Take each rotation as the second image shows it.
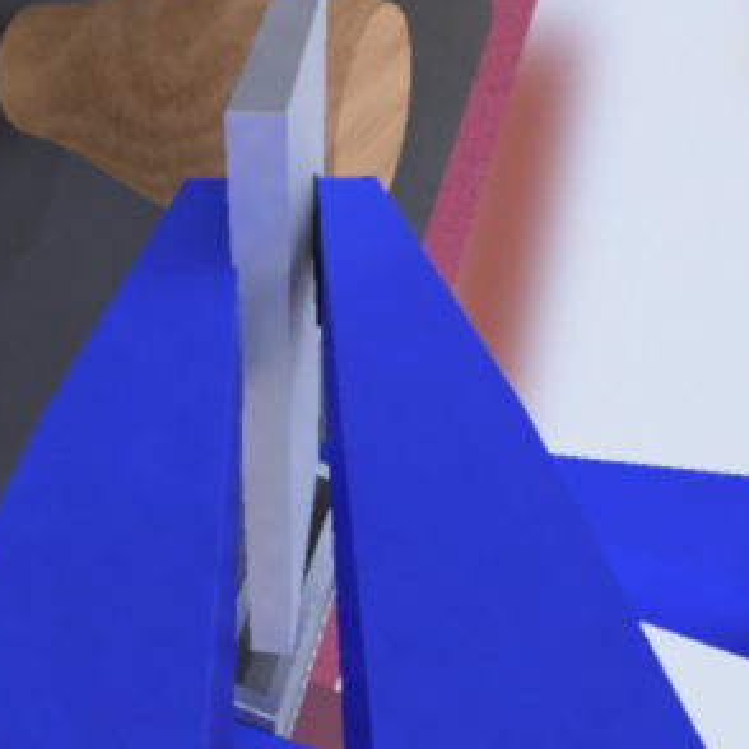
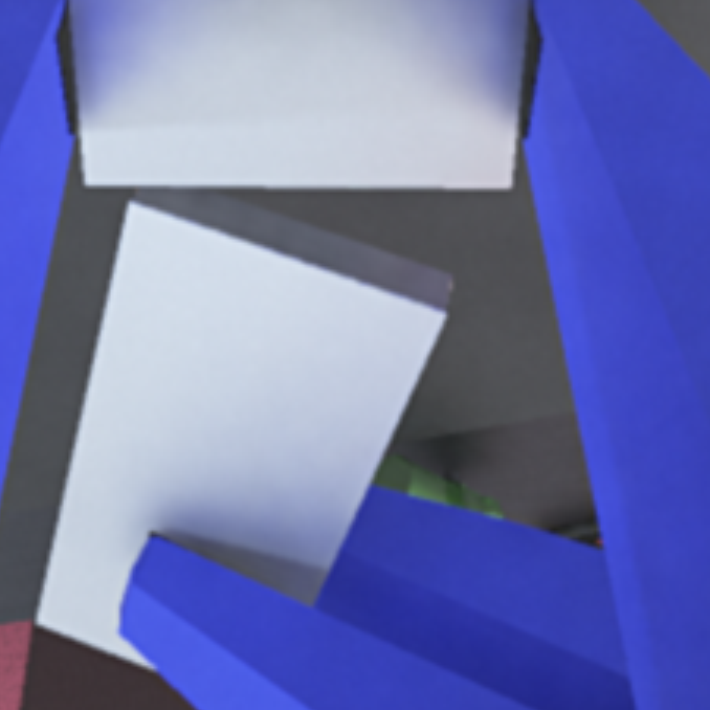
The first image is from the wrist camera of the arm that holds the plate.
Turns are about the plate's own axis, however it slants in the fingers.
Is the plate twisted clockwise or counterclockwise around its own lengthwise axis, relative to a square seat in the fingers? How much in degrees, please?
Counterclockwise, 8.4°
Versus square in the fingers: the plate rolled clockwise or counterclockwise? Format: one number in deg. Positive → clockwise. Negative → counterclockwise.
-8.4
